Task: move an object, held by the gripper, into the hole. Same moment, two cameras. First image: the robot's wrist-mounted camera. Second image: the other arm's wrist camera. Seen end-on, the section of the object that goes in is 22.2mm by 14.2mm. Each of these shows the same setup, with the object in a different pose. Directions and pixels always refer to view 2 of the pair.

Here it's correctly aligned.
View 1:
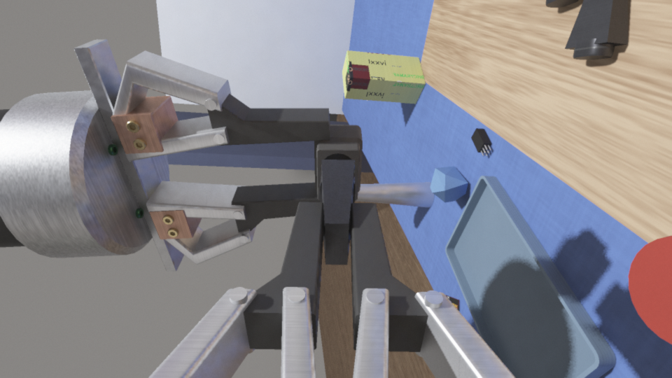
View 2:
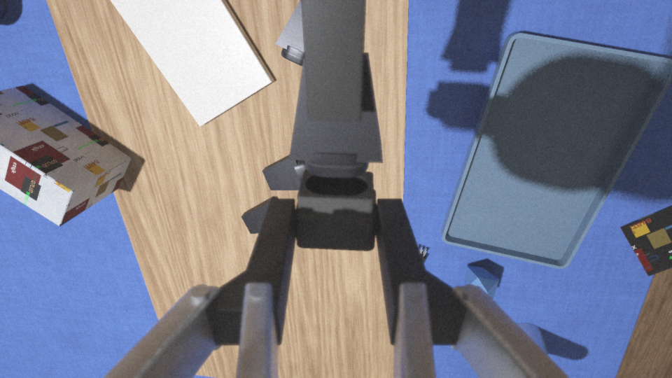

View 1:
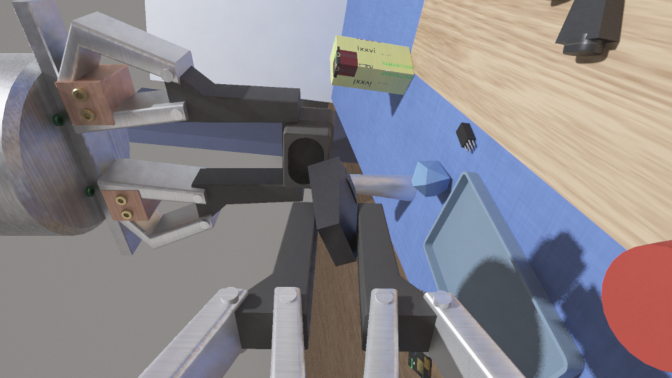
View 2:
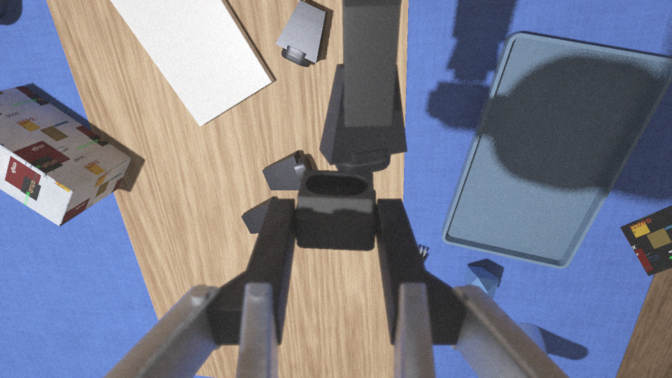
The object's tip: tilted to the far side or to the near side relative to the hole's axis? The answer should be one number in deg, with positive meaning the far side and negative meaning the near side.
-1.5
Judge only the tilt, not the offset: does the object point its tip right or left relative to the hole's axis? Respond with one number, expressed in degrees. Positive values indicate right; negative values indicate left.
0.0
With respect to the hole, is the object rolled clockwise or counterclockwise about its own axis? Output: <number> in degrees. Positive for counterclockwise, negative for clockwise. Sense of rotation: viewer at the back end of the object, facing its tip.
23.6
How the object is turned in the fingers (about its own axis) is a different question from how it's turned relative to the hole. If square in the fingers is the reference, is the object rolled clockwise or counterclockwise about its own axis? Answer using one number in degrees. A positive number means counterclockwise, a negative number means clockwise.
20.1
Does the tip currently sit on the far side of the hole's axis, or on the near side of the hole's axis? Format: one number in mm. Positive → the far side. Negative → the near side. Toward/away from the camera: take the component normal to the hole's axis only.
13.0
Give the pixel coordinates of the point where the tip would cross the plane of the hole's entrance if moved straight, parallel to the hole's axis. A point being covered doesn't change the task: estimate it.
(362, 165)

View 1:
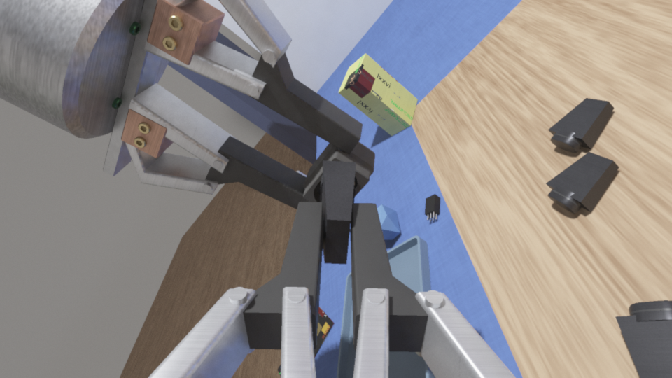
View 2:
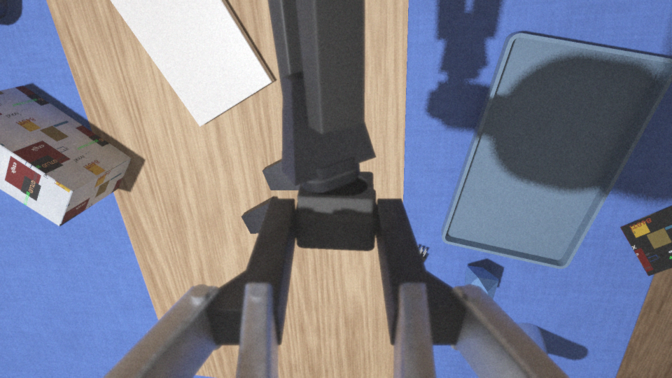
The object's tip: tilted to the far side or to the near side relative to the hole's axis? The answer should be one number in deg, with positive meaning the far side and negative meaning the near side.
-4.2
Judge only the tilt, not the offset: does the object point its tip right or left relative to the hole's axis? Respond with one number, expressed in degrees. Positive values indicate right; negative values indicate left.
7.2
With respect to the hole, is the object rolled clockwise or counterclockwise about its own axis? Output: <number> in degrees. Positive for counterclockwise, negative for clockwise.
31.0
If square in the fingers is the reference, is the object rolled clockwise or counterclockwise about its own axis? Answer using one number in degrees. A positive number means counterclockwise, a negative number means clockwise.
-2.8
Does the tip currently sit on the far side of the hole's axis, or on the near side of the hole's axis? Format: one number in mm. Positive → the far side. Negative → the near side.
0.2
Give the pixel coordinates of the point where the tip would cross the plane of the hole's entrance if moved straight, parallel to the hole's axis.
(331, 183)

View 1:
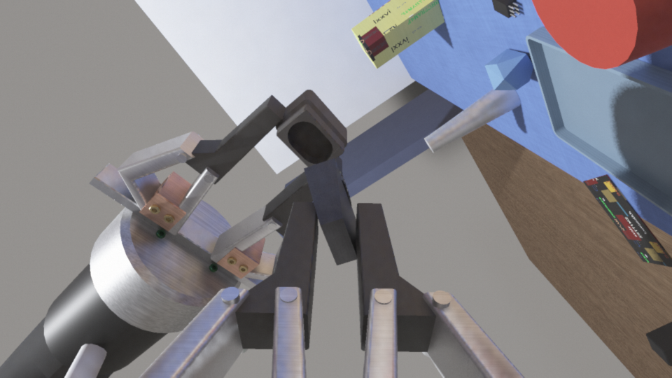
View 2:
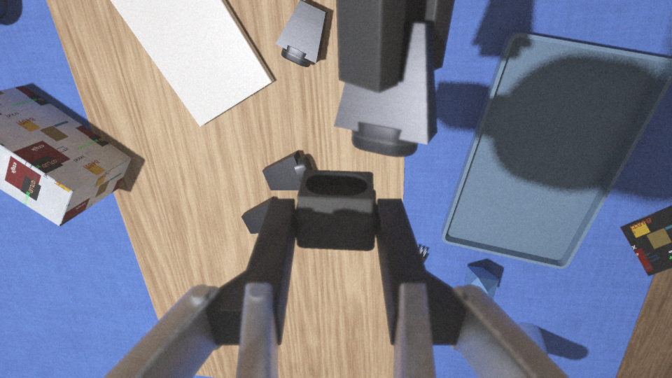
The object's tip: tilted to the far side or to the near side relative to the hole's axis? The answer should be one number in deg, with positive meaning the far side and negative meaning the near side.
-7.2
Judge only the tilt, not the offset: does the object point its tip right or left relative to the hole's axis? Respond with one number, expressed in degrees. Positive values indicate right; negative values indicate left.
-1.6
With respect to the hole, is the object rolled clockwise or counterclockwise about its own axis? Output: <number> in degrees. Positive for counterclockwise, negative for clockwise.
-22.9
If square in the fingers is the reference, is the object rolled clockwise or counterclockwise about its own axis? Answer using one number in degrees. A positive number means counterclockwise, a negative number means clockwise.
18.0
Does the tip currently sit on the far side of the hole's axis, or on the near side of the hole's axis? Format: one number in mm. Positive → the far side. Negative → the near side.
-1.4
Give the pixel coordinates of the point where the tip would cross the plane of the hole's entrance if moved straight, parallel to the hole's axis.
(380, 187)

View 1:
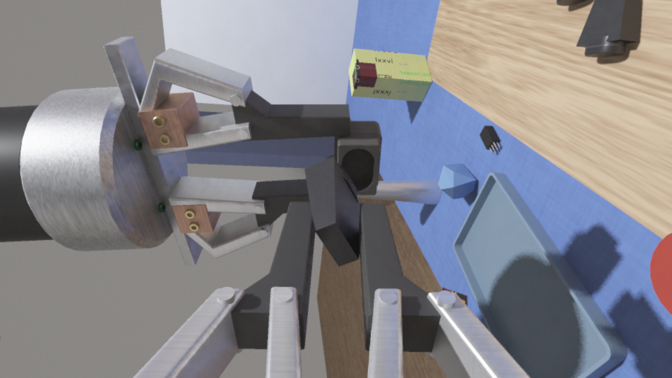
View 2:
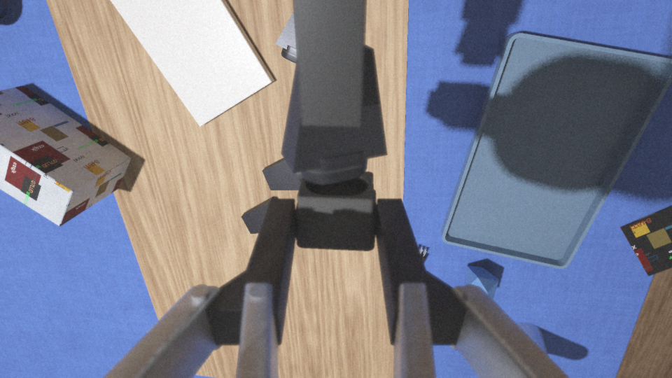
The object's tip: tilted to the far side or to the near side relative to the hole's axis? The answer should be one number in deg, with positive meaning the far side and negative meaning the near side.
-1.2
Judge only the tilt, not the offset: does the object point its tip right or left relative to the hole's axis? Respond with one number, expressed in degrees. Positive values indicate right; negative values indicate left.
-1.2
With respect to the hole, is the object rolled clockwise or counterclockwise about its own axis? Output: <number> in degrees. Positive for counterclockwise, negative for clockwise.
26.5
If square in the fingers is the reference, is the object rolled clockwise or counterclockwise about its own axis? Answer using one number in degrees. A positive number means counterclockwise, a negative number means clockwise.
26.5
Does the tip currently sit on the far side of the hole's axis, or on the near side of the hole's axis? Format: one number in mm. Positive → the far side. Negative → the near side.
-9.6
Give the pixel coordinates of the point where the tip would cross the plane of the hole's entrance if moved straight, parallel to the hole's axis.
(334, 199)

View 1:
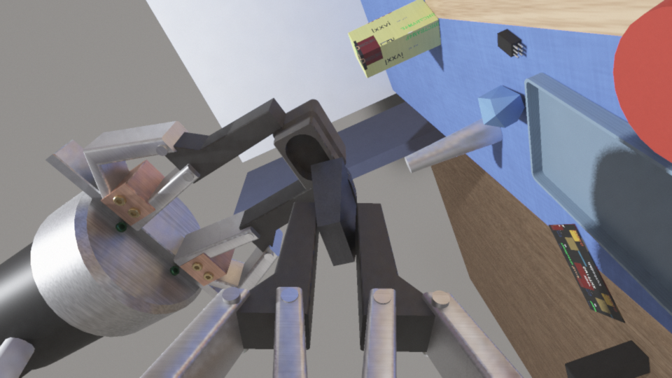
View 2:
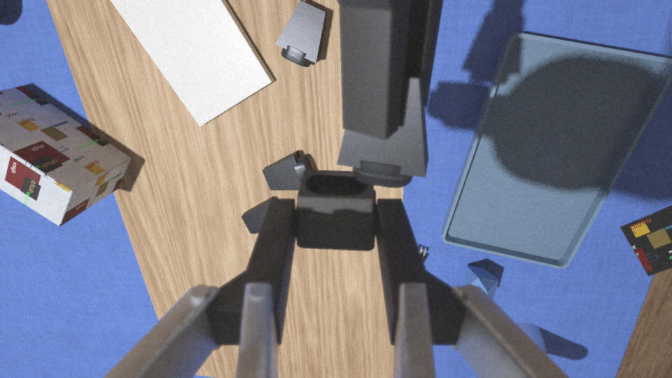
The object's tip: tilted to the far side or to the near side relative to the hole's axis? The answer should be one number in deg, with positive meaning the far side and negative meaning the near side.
0.0
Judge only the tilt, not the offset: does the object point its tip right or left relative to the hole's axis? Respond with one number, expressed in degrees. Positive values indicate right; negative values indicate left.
0.3
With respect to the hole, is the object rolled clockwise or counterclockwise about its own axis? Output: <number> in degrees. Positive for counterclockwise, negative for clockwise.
-12.8
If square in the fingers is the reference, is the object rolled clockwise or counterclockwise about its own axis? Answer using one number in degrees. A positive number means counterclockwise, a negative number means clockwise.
17.1
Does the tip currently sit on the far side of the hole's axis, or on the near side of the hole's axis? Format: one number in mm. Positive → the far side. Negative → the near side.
4.6
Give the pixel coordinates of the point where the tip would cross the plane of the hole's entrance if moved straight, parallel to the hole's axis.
(381, 178)
